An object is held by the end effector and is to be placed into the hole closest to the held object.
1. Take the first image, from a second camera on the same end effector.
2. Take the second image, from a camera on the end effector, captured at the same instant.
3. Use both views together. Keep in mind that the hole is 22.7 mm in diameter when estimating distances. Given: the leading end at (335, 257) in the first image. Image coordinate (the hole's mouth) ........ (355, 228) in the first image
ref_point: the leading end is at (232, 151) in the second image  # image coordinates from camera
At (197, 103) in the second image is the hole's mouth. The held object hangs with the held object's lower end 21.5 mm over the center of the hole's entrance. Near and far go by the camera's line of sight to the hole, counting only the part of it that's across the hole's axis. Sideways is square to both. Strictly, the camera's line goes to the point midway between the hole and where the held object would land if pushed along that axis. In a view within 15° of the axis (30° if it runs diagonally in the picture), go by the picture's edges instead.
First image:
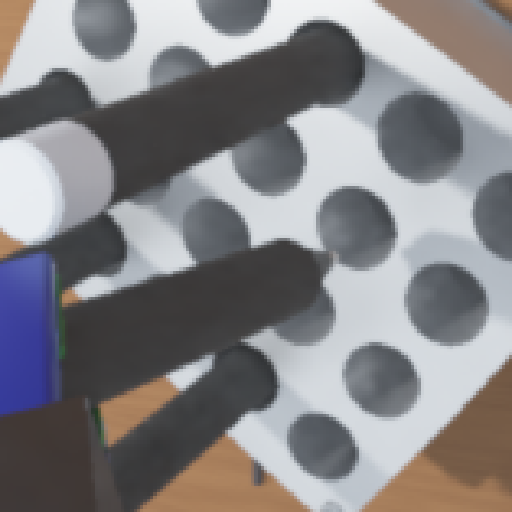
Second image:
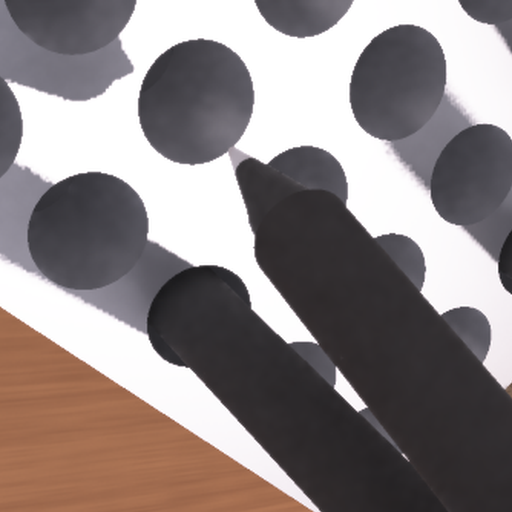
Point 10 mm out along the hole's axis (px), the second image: (222, 124)
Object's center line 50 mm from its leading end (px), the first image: (224, 301)
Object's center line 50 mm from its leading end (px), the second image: (379, 331)
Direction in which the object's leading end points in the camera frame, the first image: [0.65, -0.07, 0.76]
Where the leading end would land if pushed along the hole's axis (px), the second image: (177, 104)

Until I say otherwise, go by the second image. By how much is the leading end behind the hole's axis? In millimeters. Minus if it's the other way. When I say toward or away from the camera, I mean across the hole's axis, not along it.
-3.1

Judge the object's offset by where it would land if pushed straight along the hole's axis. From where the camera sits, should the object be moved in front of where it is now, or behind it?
behind

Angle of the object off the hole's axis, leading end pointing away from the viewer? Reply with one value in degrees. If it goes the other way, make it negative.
-6

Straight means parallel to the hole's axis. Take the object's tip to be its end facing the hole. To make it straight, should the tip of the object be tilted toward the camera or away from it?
The tip should be tilted 6° away from the camera.
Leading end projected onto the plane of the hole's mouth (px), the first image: (369, 228)

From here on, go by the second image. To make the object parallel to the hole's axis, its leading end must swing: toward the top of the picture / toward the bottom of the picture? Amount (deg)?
Down, 8°

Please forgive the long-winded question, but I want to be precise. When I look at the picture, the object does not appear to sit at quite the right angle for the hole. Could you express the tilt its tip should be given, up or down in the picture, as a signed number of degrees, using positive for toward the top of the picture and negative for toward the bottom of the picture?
-8°
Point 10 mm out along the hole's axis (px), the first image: (340, 241)
